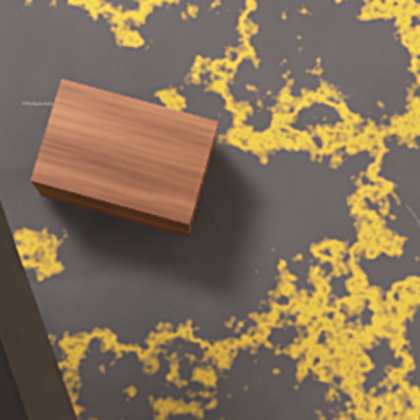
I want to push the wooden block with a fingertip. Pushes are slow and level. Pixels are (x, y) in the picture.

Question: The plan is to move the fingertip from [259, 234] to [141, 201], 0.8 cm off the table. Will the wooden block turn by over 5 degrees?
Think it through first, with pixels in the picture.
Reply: In the picture, it goes mostly left.
The center of mass is at [126, 160].
The push's line passes below the center of mass.
Pushing left, below the center of mass, turns it clockwise.
Answer: Yes.
